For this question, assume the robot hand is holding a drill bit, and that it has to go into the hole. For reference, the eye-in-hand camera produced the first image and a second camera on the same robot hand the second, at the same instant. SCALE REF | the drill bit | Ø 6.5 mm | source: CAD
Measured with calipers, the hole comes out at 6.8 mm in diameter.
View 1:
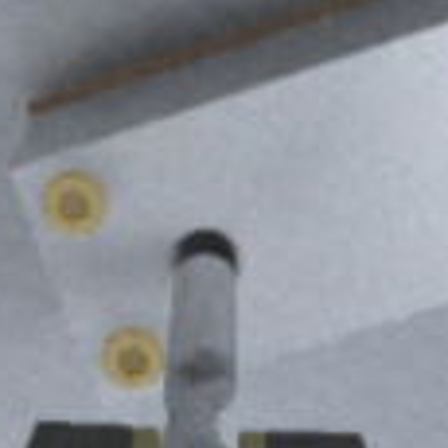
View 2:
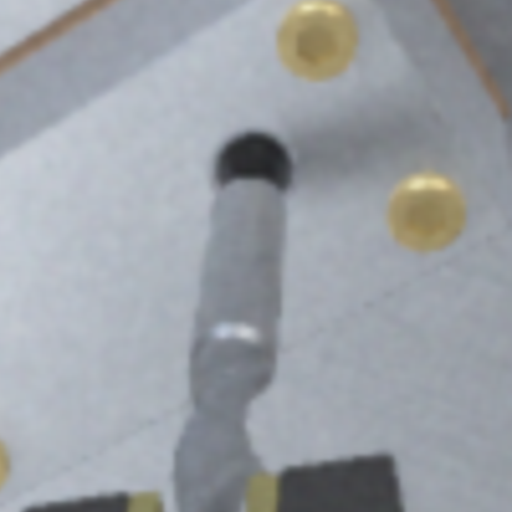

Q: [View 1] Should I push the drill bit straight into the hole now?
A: Yes. It's lined up and straight, so slide it straight in.
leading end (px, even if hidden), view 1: (204, 283)
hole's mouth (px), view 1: (205, 261)
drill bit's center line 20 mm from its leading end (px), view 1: (202, 348)
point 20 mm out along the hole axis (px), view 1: (203, 319)
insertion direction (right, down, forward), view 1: [-0.02, -0.34, 0.94]
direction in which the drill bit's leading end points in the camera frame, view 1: [-0.01, -0.35, 0.94]
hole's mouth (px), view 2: (253, 172)
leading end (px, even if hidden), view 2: (249, 211)
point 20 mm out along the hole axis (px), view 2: (242, 268)
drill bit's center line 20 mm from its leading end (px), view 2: (238, 312)
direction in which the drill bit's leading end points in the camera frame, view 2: [0.13, -0.53, 0.84]
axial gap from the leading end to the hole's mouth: 8.3 mm
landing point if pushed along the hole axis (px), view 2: (253, 173)
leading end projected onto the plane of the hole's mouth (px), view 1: (205, 260)
